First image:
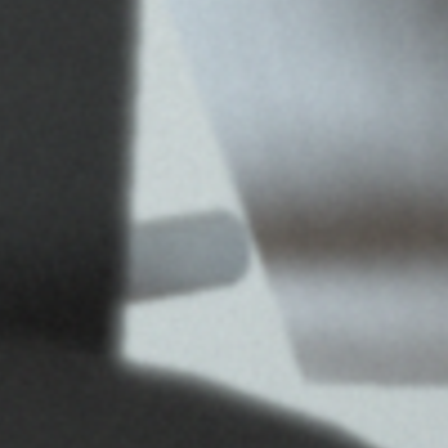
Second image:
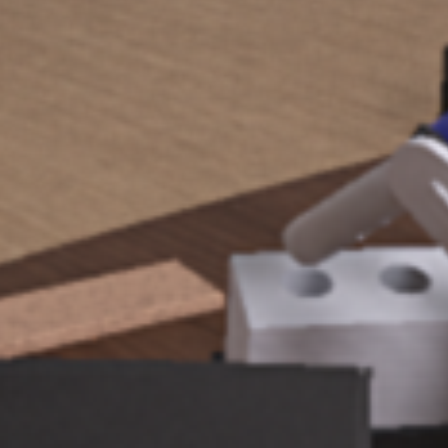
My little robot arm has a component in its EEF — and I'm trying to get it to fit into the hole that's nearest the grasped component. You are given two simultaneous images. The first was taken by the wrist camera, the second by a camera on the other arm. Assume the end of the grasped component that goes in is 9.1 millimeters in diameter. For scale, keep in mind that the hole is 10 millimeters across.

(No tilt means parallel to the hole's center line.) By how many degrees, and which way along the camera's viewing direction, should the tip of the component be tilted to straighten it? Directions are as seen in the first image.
41° toward the camera
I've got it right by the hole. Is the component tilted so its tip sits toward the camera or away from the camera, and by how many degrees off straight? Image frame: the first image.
Tip away from the camera, 41°
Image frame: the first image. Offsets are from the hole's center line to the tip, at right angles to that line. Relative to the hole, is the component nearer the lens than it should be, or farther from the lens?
Farther
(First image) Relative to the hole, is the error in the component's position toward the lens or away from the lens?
Away from the lens
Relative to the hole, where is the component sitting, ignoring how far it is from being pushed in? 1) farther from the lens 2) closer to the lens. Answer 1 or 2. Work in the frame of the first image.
1
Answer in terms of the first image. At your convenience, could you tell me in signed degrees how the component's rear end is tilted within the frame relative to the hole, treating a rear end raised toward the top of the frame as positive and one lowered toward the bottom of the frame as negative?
-11°
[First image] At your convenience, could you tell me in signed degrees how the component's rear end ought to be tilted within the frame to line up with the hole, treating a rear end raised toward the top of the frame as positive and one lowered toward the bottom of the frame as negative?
+11°
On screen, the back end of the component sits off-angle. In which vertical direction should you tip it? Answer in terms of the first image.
Up
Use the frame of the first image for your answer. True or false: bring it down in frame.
False
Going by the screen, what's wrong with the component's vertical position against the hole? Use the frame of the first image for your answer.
It's low
